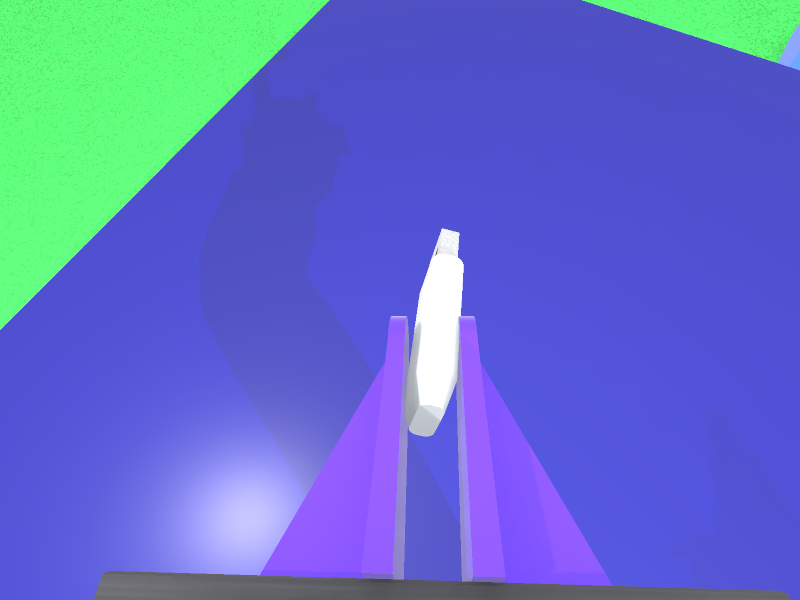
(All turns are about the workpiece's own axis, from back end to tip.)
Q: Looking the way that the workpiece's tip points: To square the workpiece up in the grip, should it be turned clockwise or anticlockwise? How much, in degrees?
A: Anticlockwise, 15 degrees
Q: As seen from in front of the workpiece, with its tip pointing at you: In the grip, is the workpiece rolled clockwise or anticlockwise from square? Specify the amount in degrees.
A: Anticlockwise, 15 degrees
